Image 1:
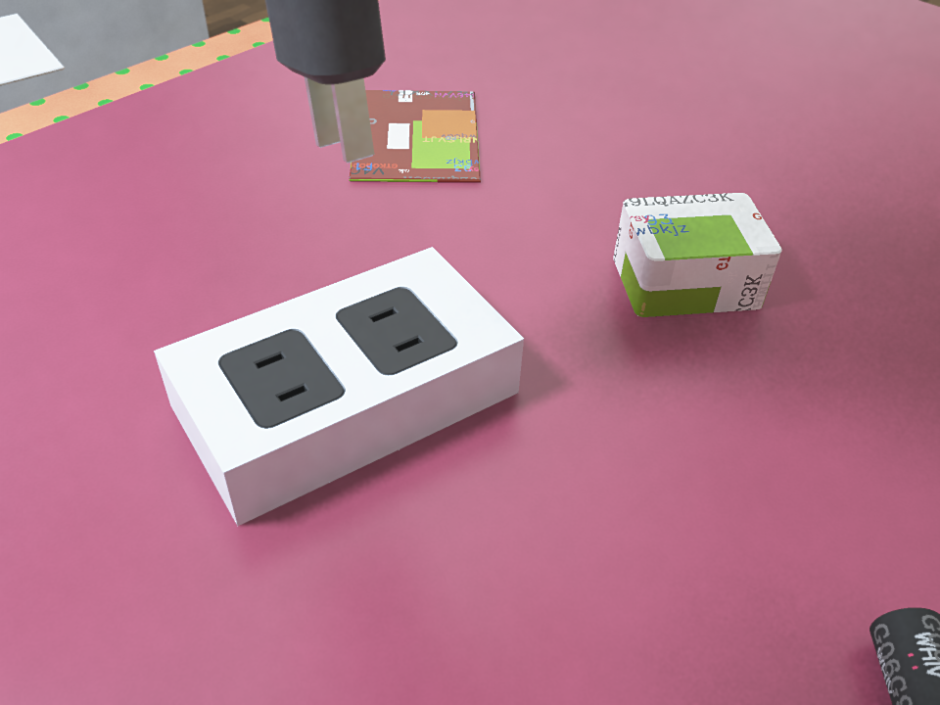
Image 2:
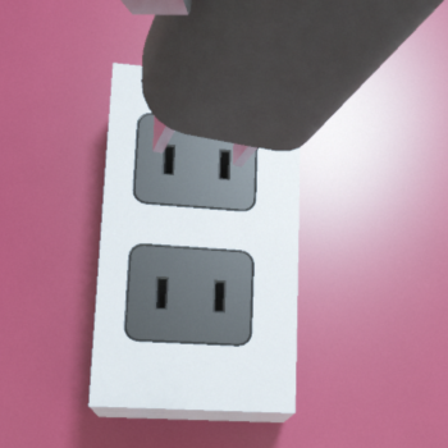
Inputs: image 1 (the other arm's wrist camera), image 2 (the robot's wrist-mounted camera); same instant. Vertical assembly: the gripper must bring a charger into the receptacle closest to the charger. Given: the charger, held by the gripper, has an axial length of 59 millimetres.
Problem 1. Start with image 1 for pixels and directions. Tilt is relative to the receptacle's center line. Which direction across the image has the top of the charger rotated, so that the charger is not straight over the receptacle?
Left
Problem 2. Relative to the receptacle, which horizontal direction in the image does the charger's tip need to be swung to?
Left
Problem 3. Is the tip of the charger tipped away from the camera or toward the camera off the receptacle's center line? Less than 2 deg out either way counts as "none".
toward
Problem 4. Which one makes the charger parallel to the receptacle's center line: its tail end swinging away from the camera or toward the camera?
toward
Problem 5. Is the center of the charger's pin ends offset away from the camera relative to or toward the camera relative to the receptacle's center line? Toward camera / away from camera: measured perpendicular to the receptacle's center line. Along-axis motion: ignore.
toward
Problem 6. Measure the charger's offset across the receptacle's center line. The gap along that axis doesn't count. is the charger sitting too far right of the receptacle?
no
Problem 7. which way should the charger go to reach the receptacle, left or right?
right
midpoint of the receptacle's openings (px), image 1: (395, 328)
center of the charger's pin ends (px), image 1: (345, 151)
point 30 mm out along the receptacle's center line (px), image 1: (392, 232)
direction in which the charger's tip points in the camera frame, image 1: [0.08, 0.84, 0.53]
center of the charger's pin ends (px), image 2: (198, 141)
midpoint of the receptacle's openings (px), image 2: (190, 294)
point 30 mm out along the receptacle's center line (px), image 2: (192, 252)
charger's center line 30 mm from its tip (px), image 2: (260, 44)
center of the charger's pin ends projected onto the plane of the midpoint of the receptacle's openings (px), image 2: (193, 251)
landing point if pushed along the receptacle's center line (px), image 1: (360, 342)
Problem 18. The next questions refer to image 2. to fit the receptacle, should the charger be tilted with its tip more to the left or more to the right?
right
